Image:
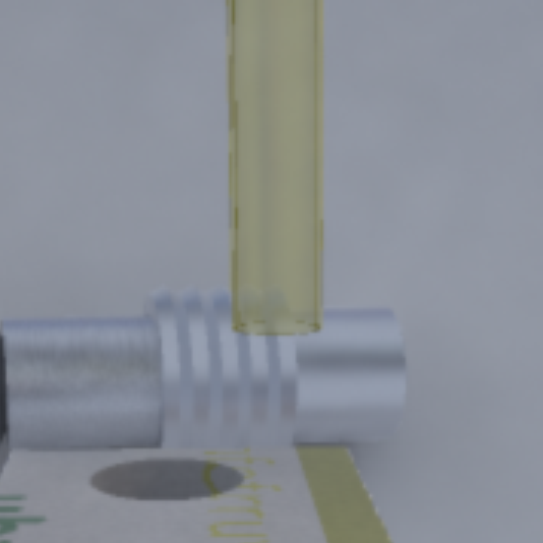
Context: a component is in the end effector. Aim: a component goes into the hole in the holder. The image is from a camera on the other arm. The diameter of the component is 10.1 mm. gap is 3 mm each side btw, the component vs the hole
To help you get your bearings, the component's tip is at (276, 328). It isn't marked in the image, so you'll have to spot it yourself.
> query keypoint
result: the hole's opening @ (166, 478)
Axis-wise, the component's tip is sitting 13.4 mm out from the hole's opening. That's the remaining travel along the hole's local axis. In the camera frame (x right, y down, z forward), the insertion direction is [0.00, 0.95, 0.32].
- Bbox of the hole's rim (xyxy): [89, 458, 243, 500]
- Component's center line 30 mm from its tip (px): (275, 41)
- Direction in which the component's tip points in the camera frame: [0.01, 0.95, 0.31]
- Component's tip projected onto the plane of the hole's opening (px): (276, 445)
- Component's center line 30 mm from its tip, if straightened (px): (279, 41)
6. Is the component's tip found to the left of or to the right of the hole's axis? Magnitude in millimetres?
Right, 12.0 mm
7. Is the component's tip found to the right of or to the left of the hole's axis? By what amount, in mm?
Right, 12.0 mm
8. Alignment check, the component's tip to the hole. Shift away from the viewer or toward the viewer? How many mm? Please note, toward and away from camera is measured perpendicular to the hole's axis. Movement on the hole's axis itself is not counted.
Toward, 13.8 mm
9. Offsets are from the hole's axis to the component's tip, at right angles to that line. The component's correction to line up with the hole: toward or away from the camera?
Toward
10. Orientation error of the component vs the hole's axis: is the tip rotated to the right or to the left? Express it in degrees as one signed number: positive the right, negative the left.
1
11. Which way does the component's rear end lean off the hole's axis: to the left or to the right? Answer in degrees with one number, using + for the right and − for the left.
-1
